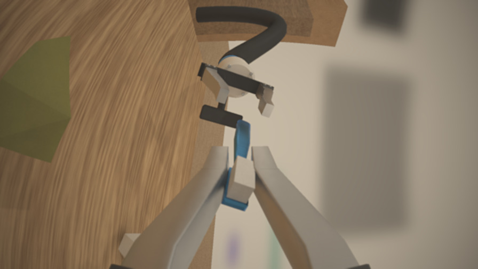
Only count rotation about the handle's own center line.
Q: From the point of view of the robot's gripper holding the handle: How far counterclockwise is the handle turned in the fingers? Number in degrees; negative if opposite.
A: -22

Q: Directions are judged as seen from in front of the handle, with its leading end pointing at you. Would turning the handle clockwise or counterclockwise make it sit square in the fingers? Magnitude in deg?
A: 22° clockwise

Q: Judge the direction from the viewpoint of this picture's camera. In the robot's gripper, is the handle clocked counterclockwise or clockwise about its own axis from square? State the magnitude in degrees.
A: 22° clockwise
